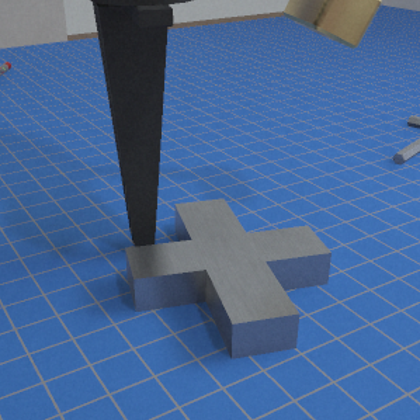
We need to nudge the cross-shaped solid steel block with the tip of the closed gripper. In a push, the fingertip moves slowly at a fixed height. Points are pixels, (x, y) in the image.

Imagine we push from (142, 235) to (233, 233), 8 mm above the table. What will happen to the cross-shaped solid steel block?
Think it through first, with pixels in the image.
In the image, it goes mostly right.
The center of mass is at (227, 266).
The push's line passes above the center of mass.
Pushing right, above the center of mass, turns it clockwise.
Answer: It slides, and turns clockwise by about 30° (seen from above).
